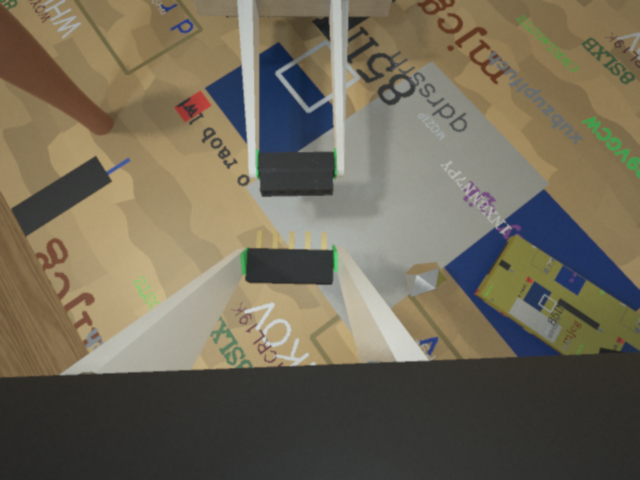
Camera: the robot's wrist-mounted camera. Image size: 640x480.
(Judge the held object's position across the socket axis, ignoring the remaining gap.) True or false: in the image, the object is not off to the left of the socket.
False

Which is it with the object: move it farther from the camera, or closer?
Move it farther from the camera, 5.3 mm.

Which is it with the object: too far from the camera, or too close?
Too close to the camera, 5.3 mm.

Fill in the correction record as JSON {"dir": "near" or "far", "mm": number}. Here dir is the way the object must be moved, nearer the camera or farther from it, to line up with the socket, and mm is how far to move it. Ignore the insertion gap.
{"dir": "far", "mm": 5.3}

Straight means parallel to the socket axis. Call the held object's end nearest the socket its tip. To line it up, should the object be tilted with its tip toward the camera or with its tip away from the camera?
Tilt it 4° with its tip away from the camera.

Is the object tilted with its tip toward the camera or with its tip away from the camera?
It's tilted 4° with its tip toward the camera.

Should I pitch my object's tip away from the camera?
Yes.

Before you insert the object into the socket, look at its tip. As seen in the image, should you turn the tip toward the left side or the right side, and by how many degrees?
The left side, 3 degrees
